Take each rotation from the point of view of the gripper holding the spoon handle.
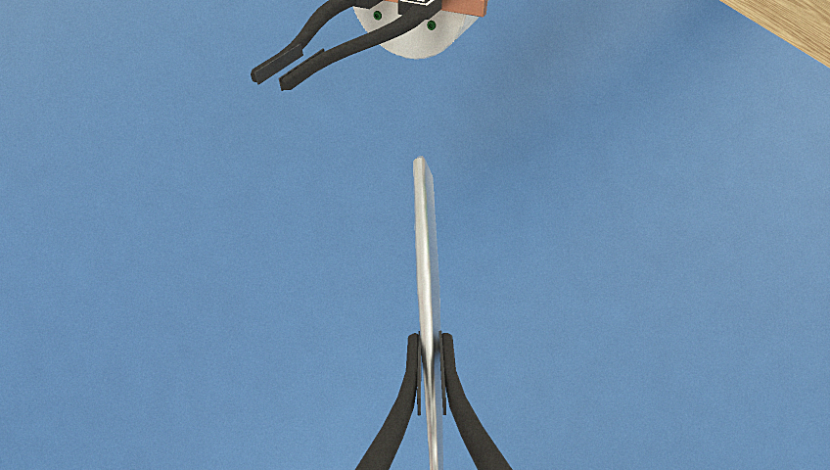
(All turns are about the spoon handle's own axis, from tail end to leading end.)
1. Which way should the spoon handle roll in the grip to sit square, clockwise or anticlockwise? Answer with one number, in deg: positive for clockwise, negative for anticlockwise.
18

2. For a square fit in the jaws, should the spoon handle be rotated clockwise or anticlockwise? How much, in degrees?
clockwise, 18°
